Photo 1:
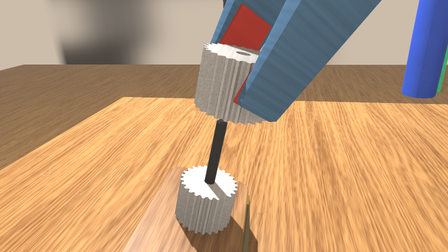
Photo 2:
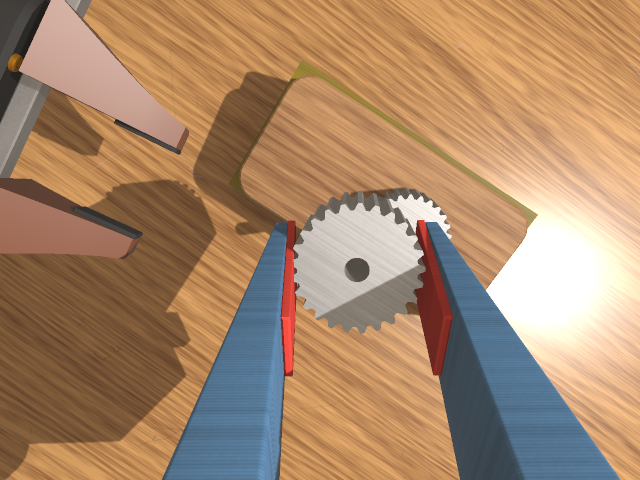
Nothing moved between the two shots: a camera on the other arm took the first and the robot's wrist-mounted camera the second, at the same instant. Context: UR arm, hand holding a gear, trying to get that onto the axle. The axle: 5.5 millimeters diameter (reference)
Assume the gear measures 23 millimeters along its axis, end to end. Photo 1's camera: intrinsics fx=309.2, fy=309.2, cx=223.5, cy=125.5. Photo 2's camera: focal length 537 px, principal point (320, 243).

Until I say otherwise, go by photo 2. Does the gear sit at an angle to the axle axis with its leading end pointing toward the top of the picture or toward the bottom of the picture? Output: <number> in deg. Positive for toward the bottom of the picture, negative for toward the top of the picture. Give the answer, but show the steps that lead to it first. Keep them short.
Leading end at (357, 247)
20 mm back along its center line: (357, 267)
If it were straight, that would be at (357, 267)
The difference has a component of 0.0 px toward the top of the picture
At about 4.16 px/mm, that's 0.0 / 4.16 = 0.0 mm
Its tail end leans asin(0.0 / 20) = 0° that way
So: 0

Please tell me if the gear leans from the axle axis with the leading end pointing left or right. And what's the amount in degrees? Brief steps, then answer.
Leading end at (357, 247)
20 mm back along its center line: (357, 267)
If it were straight, that would be at (357, 267)
The difference has a component of 0.0 px right
At about 4.31 px/mm, that's 0.0 / 4.31 = 0.0 mm
Its tail end leans asin(0.0 / 20) = 0° that way
So: 0 degrees

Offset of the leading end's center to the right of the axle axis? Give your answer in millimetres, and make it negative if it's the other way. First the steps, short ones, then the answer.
Leading end at (357, 247), axle at (418, 261)
Gap along the axis ≈ 14.2 mm
Pushed straight on, it lands at (357, 237)
Its miss has a component of 62.0 px left
Scale that way ≈ 3.41 px/mm
Offset = 62.0 / 3.41 = 18.2 mm
So: -18.2

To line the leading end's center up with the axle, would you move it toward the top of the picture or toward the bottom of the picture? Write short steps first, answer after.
Leading end at (357, 247), axle at (418, 261)
Gap along the axis ≈ 14.2 mm
Pushed straight on, it lands at (357, 237)
Its miss has a component of 23.6 px toward the top of the picture
Scale that way ≈ 3.31 px/mm
Offset = 23.6 / 3.31 = 7.1 mm
So: Down

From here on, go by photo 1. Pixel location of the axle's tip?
(222, 120)

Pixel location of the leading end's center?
(231, 108)

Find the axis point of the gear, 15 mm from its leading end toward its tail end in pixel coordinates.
(239, 72)

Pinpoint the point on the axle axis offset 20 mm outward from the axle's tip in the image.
(230, 81)

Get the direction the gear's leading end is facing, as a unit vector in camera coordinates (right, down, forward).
[-0.19, 0.90, 0.40]

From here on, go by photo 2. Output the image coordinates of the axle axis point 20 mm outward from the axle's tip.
(427, 280)

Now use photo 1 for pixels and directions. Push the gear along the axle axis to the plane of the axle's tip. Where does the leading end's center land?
(224, 138)
